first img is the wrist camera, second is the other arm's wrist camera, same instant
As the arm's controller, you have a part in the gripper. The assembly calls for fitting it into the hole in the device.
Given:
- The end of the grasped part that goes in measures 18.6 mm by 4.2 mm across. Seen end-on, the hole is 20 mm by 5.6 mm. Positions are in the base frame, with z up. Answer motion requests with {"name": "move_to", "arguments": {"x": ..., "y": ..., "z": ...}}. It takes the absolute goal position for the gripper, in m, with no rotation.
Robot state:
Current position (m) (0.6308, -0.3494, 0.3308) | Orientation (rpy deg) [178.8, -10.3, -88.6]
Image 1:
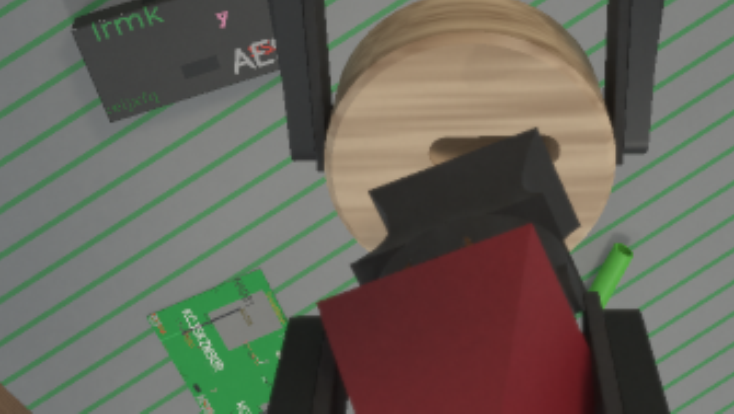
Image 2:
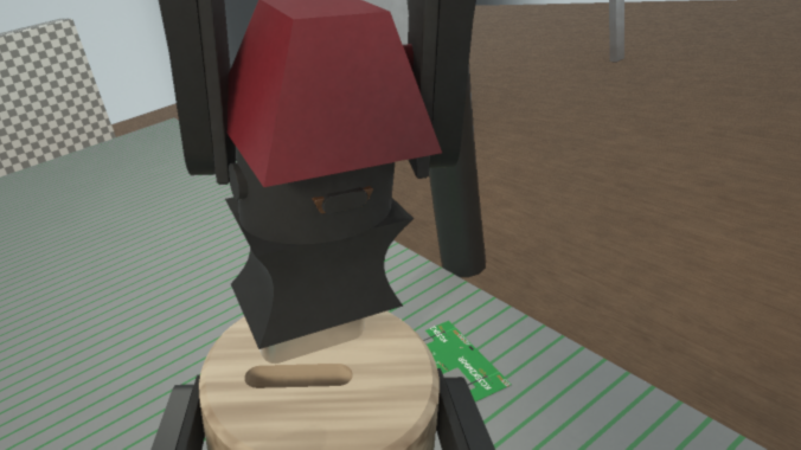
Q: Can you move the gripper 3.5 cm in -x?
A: {"name": "move_to", "arguments": {"x": 0.5958, "y": -0.3494, "z": 0.3308}}
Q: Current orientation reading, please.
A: [178.8, -10.3, -88.6]
